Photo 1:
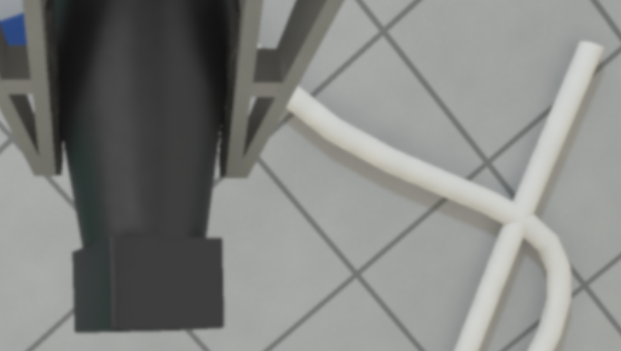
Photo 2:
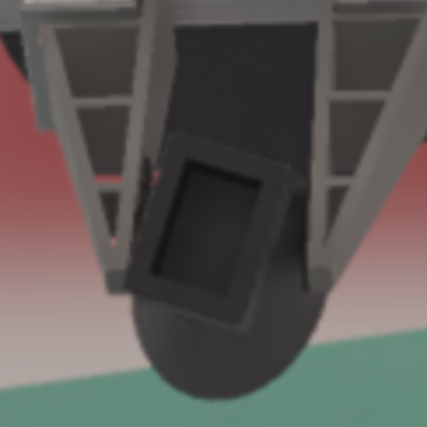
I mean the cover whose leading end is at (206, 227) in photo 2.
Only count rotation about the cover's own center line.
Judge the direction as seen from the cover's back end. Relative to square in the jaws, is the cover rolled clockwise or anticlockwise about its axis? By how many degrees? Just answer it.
Anticlockwise, 17.9 degrees

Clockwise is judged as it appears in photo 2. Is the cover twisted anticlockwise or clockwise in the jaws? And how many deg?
Clockwise, 17.9 degrees
